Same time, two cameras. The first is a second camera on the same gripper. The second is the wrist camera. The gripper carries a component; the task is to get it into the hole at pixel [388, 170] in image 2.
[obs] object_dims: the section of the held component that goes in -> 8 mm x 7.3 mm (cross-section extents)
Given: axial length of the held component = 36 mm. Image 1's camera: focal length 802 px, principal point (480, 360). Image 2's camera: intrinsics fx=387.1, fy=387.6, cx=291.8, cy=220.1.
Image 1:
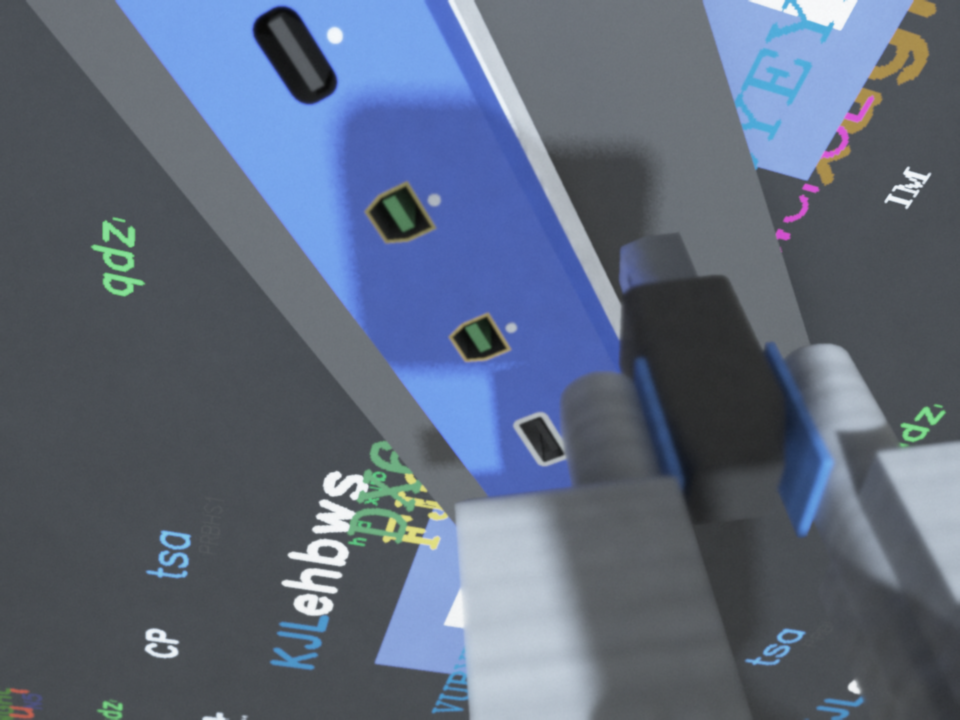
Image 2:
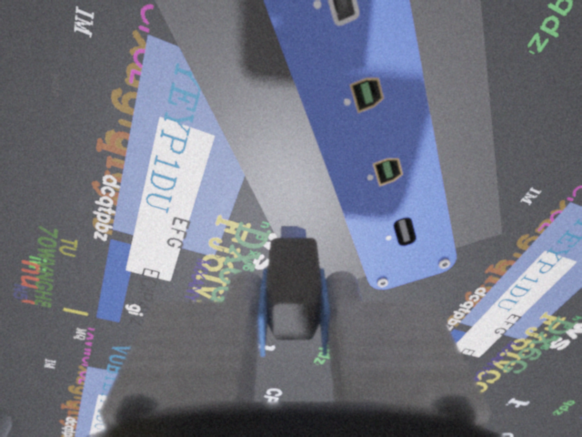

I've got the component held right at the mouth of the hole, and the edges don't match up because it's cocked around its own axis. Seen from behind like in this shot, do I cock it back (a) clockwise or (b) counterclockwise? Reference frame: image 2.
b
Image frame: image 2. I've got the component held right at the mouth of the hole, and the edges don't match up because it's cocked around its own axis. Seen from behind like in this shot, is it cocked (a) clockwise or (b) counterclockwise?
a
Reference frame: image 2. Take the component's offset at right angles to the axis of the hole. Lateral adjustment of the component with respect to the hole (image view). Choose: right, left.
Right
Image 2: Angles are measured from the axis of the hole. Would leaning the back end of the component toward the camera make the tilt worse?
Yes
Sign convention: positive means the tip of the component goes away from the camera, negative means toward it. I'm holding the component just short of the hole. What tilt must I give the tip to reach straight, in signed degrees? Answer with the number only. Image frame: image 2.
-7
